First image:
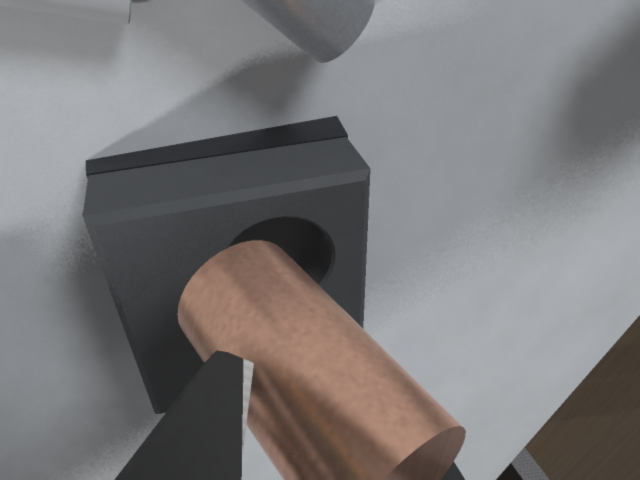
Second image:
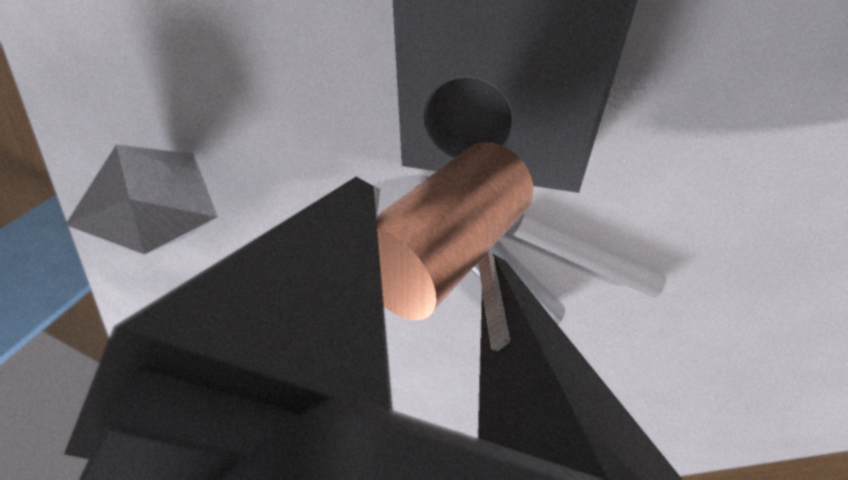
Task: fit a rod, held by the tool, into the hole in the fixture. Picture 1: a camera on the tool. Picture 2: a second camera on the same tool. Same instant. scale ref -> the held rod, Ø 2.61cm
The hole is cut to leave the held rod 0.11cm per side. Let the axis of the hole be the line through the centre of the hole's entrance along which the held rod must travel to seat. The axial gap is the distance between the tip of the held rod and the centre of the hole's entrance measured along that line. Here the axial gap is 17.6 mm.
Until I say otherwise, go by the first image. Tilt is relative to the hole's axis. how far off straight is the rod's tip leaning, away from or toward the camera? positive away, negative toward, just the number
-6.7°
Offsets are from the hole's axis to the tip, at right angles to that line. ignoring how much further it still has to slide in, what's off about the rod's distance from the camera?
it's too close
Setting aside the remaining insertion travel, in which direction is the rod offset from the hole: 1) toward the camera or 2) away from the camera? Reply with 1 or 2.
1
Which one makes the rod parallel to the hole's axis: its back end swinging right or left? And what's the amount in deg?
19.5° left
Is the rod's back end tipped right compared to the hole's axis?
Yes
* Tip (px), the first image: [237, 293]
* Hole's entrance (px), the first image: [279, 266]
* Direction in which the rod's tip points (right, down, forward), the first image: [-0.60, -0.53, 0.61]
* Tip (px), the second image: [493, 183]
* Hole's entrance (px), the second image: [467, 121]
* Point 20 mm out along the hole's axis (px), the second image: [454, 154]
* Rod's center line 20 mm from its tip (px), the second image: [458, 214]
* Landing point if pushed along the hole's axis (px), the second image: [501, 152]
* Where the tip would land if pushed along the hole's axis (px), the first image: [225, 244]
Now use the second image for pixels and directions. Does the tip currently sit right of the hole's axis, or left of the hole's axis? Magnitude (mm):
13.8 mm right
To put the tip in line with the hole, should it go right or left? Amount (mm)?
13.8 mm left
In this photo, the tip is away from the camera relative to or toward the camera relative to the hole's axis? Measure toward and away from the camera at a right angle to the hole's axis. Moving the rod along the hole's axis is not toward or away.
Away
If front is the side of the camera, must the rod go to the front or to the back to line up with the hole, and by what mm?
To the front, 7.1 mm.
